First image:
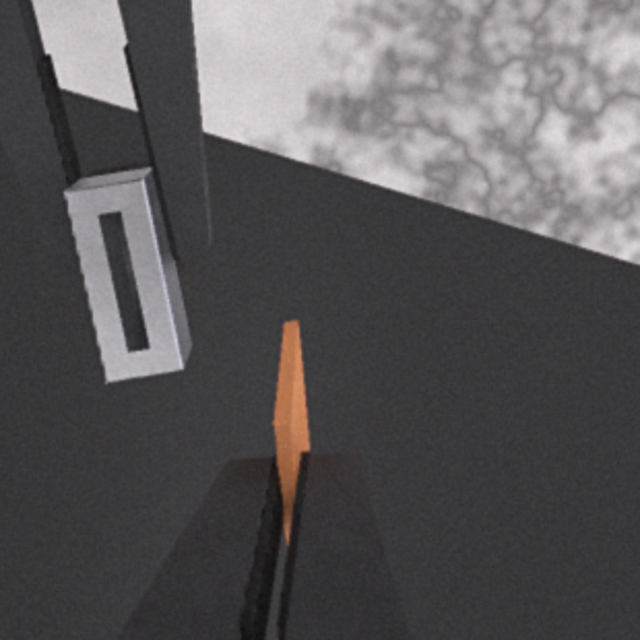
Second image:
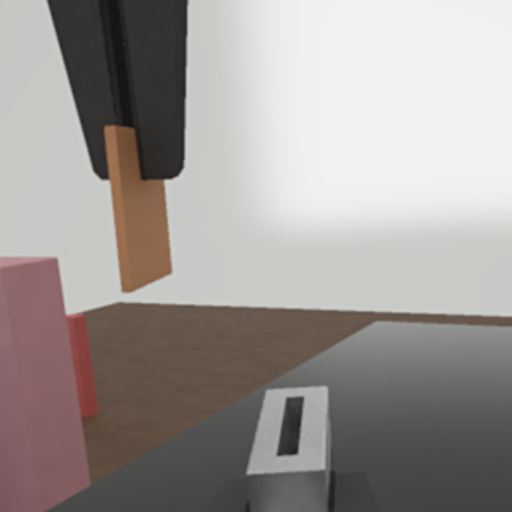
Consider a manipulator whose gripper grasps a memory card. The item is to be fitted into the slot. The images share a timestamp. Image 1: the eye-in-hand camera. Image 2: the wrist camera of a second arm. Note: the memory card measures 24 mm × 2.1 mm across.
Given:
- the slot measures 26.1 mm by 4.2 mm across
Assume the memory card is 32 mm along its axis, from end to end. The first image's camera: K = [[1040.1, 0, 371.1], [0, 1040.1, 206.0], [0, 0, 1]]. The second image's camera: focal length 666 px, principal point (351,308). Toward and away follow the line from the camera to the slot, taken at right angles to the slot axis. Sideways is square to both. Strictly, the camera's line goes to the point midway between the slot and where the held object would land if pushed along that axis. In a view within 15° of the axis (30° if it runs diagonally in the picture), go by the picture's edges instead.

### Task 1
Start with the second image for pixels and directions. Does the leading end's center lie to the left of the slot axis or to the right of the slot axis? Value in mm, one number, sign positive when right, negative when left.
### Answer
-25.7
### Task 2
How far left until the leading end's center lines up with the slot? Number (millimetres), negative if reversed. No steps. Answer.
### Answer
-25.7
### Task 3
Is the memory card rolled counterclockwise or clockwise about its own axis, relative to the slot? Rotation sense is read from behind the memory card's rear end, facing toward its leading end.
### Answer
Clockwise
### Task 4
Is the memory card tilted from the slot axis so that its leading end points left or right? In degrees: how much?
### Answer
Left, 3°
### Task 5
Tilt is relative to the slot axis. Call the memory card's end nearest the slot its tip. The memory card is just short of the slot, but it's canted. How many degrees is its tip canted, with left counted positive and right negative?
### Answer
+3°
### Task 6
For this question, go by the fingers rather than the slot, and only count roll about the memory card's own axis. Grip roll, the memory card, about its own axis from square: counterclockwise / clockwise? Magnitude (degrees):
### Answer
0°
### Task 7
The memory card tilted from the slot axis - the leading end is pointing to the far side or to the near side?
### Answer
Near side
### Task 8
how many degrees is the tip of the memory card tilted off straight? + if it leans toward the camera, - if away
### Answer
+5°
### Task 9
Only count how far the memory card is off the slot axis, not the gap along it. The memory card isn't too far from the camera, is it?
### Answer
Yes, it is.
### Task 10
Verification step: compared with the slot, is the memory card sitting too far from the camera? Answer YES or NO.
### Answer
YES
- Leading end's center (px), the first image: (297,391)
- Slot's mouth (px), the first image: (124,282)
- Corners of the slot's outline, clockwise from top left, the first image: (97,214), (120,210), (150,349), (127,352)
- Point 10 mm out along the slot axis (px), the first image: (113,298)
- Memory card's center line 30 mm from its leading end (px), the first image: (290,498)
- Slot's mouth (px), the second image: (291,423)
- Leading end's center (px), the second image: (149,282)
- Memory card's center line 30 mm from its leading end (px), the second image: (135,139)
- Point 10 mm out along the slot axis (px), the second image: (287,378)
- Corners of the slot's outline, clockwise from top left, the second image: (286,397), (304,395), (298,455), (276,456)
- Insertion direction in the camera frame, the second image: [0.05, 0.95, 0.30]
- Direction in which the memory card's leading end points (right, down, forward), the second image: [0.03, 0.98, 0.21]
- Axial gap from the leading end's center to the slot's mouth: 27.7 mm
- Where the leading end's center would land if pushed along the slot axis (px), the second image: (166,399)
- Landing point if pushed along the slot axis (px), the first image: (301,336)
